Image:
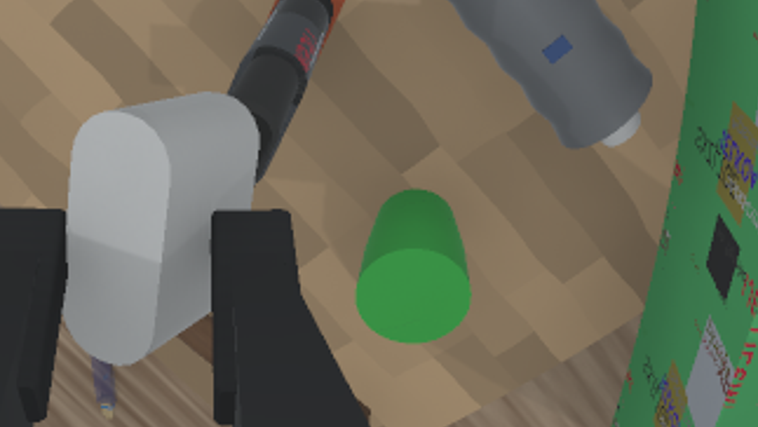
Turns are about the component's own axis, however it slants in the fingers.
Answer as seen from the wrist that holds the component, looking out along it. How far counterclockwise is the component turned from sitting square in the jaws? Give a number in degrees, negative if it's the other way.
-7.4

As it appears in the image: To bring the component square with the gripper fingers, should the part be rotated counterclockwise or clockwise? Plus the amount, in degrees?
Counterclockwise, 7.4°

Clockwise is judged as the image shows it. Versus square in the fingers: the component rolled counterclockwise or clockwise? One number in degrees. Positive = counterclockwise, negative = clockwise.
-7.4

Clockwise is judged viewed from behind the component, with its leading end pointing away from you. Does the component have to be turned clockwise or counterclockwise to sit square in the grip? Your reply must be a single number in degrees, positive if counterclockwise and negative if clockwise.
7.4
